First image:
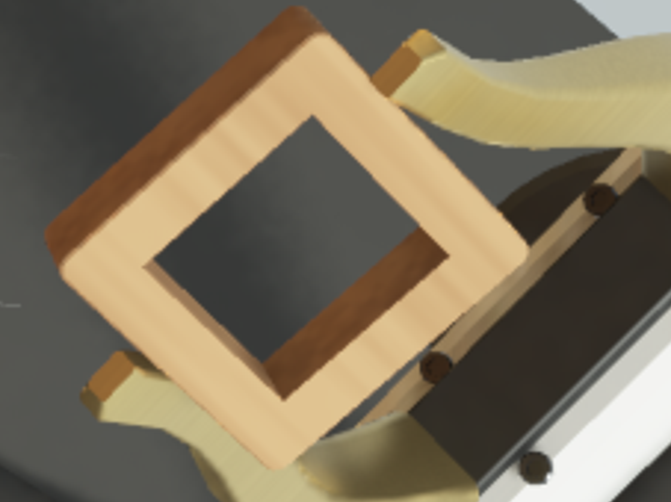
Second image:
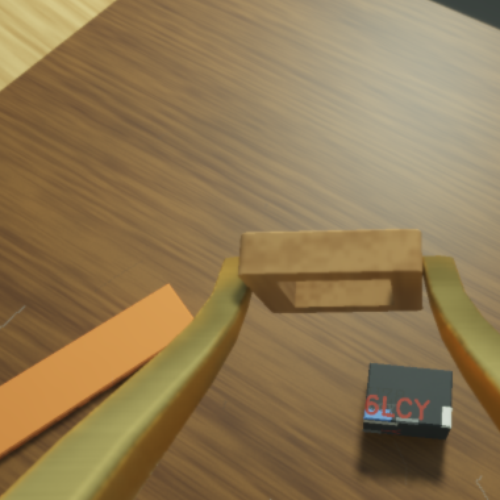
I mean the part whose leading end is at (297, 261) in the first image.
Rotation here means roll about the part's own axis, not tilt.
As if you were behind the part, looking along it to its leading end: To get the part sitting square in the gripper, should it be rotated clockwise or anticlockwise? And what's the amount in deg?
clockwise, 6°
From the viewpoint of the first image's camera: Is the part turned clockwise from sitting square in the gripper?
yes
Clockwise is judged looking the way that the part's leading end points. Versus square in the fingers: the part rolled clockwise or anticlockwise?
anticlockwise
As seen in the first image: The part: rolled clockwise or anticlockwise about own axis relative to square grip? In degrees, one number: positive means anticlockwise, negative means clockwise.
-6
